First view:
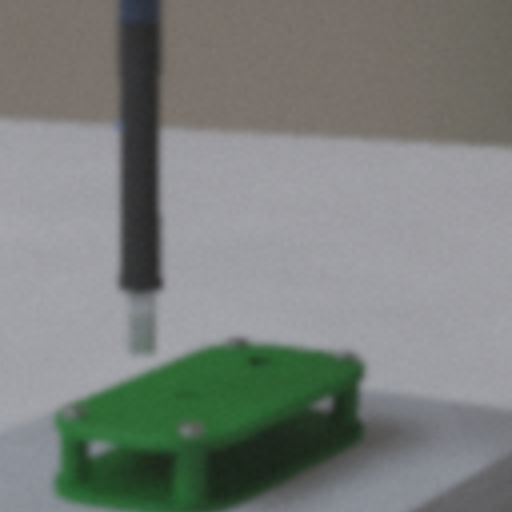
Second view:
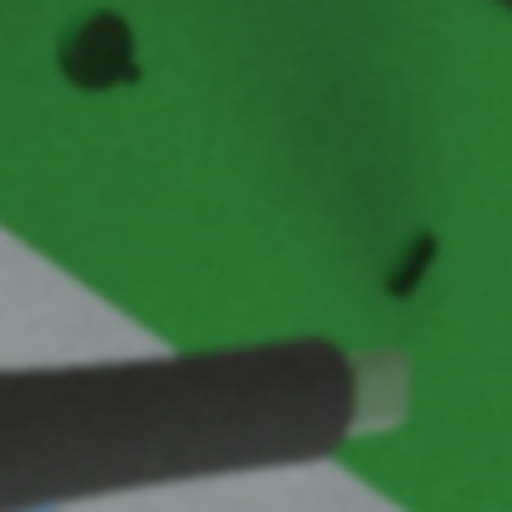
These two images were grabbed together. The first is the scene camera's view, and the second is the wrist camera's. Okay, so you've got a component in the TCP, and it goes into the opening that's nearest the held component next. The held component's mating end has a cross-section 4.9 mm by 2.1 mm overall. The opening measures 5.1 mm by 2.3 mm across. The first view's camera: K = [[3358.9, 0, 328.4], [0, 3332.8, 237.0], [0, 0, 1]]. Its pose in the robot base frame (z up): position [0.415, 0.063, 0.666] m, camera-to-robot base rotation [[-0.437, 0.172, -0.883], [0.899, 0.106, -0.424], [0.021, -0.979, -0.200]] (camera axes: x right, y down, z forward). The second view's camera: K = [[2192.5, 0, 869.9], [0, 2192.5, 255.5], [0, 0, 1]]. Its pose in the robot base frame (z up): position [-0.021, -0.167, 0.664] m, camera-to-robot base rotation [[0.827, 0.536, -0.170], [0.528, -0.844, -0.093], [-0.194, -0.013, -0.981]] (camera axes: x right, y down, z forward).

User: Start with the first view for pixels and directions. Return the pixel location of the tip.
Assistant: [141, 354]
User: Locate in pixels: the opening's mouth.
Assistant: [187, 394]
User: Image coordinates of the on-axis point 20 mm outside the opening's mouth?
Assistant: [188, 280]
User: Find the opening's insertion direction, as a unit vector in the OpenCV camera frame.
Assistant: [-0.02, 0.98, 0.20]
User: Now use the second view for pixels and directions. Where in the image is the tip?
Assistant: [393, 388]
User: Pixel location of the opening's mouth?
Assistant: [411, 263]
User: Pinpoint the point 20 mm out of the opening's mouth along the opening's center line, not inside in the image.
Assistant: [274, 260]
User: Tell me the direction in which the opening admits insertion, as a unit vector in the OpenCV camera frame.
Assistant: [0.19, 0.01, 0.98]
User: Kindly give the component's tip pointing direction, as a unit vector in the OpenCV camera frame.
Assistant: [0.21, 0.00, 0.98]
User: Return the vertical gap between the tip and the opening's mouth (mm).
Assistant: 8 mm
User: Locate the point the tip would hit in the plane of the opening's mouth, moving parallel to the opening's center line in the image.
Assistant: [440, 382]
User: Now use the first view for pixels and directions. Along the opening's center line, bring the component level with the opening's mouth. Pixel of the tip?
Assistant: [140, 398]
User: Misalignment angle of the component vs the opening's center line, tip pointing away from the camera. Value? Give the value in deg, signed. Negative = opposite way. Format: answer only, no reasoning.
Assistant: -1
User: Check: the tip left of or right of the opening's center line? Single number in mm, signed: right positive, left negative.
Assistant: -8
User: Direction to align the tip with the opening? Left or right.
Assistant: right
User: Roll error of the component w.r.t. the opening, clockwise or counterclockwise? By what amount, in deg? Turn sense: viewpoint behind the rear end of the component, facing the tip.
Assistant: counterclockwise, 27°
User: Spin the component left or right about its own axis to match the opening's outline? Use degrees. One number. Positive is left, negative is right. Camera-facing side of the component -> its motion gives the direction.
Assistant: 27
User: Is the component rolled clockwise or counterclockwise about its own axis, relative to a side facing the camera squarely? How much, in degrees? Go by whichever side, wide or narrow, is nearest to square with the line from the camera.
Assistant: Hard to tell from this view: somewhere between 28° clockwise and 36° counterclockwise. A closer look or another angle would help.
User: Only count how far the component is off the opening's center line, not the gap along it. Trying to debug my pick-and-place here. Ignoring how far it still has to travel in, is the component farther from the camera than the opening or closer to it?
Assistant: Closer
